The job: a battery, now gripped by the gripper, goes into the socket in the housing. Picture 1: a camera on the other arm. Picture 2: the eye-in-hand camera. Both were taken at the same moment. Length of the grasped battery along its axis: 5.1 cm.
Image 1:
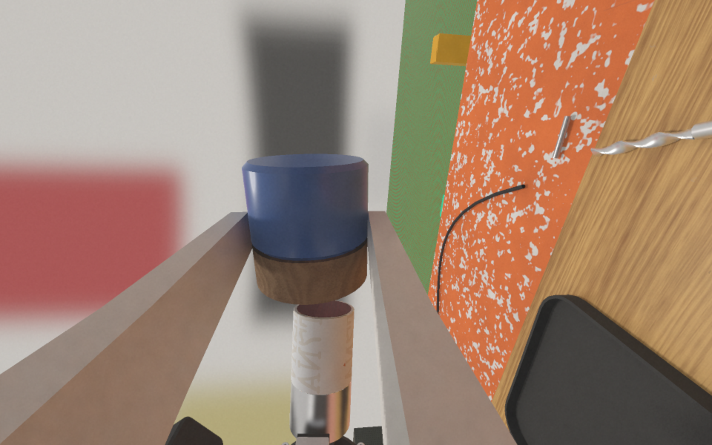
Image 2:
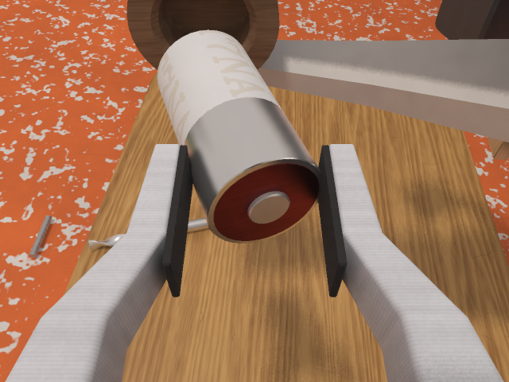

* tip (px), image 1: x=324, y=307
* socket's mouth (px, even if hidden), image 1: x=313, y=272
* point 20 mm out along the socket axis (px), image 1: x=315, y=313
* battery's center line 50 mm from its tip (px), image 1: x=320, y=422
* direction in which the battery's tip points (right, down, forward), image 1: [0.04, -1.00, -0.01]
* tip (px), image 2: x=203, y=73
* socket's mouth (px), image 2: x=204, y=26
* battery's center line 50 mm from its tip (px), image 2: x=267, y=205
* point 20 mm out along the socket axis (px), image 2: x=201, y=68
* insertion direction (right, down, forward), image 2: [-0.03, -0.79, 0.61]
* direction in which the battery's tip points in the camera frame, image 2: [-0.34, -0.71, 0.61]
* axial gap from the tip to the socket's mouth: 17.0 mm
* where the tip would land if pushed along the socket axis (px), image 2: x=206, y=38
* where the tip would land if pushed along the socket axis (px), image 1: x=322, y=272

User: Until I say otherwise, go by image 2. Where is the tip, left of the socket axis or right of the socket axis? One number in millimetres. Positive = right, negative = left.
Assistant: 0.8

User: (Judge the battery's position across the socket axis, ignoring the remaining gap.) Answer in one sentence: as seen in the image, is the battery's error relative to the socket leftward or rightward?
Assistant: Its error is rightward.

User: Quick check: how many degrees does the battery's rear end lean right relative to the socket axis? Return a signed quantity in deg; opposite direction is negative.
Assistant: 18

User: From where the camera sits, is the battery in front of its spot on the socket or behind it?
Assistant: behind

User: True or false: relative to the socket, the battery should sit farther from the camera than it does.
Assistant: False

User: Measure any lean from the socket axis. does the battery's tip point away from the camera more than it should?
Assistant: yes

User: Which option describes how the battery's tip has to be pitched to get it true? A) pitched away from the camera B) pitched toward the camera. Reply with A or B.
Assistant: B

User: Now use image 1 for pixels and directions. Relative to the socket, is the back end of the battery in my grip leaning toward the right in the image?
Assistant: No

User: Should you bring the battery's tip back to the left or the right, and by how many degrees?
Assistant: The left, 5°

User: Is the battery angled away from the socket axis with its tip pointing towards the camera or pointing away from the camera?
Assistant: away

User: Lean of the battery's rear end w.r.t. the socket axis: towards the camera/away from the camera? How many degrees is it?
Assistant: towards, 18°
